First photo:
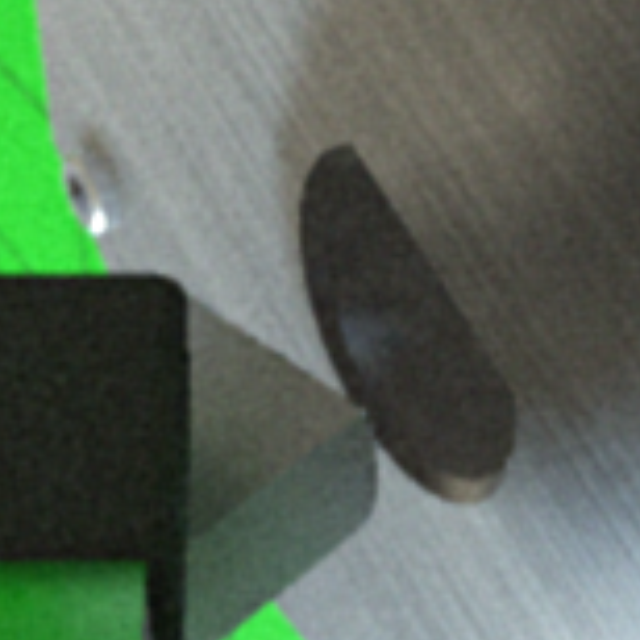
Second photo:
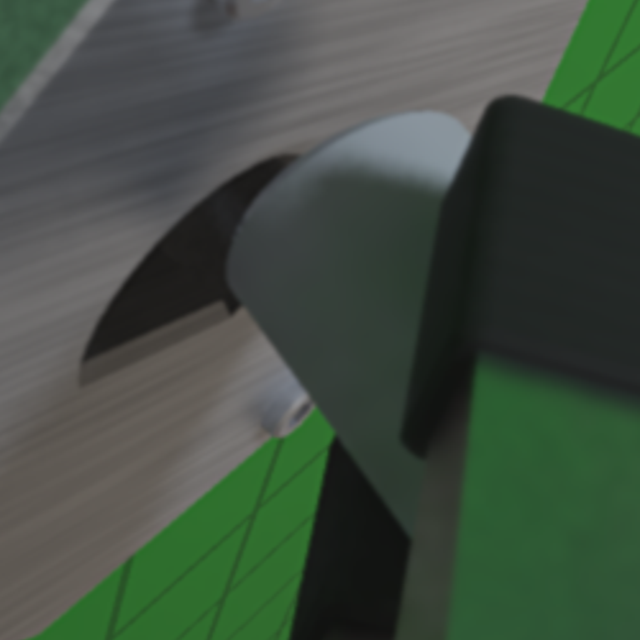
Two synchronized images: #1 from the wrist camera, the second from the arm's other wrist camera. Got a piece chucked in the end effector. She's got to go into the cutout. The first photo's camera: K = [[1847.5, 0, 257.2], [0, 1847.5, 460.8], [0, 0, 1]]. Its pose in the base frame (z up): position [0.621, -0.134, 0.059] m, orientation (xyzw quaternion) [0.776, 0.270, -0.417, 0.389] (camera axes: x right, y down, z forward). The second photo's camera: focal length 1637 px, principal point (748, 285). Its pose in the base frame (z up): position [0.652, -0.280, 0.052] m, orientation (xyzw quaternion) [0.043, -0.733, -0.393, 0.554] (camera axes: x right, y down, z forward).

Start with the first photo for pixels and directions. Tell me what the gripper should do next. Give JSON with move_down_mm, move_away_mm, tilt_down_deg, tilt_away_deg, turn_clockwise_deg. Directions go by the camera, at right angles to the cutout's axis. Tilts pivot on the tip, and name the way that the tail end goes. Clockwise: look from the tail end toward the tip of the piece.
{"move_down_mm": -0.9, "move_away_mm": -9.7, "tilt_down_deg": -11, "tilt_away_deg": 11, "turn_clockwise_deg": 19}
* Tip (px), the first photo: (273, 401)
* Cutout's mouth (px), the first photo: (400, 328)
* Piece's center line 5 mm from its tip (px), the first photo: (211, 447)
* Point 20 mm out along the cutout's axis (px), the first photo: (56, 475)
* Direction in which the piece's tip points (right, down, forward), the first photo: [0.69, -0.52, 0.50]
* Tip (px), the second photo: (342, 198)
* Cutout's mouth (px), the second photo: (202, 278)
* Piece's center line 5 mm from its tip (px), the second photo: (388, 258)
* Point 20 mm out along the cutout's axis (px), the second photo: (444, 479)
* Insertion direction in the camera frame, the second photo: [-0.78, -0.62, 0.08]
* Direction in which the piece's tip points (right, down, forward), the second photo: [-0.62, -0.74, 0.26]
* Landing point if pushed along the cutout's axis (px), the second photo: (290, 156)
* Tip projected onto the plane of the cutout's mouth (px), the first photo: (337, 374)
